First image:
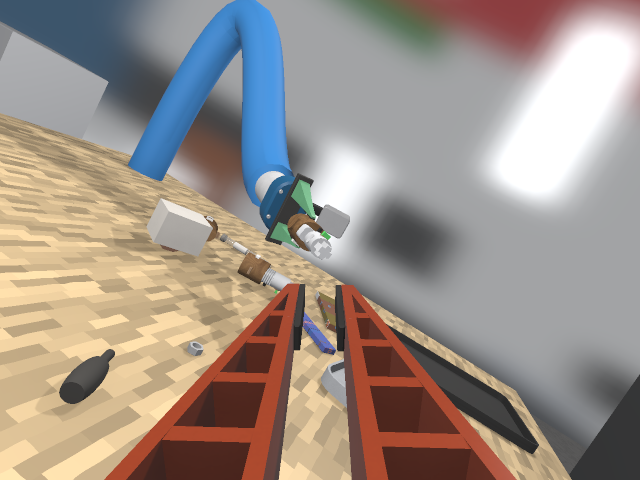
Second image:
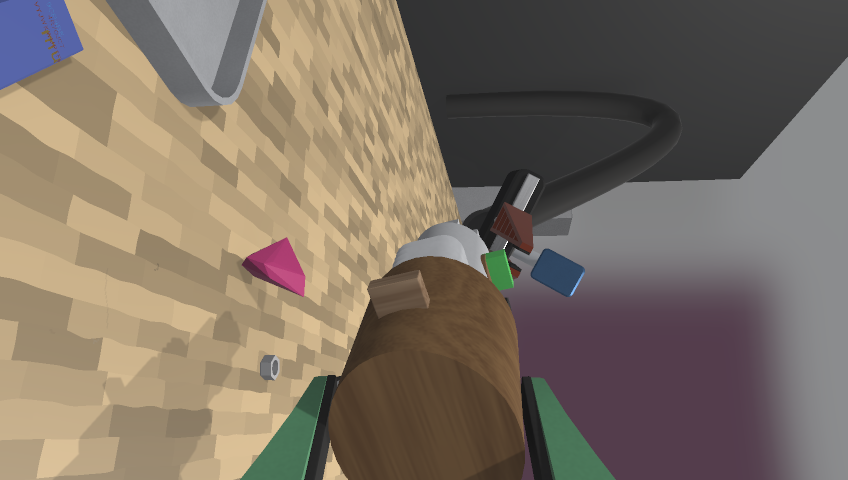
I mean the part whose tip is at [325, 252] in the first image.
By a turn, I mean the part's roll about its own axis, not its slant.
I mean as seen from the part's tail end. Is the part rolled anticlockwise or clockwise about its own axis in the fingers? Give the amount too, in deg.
17° anticlockwise
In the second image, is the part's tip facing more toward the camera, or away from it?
away
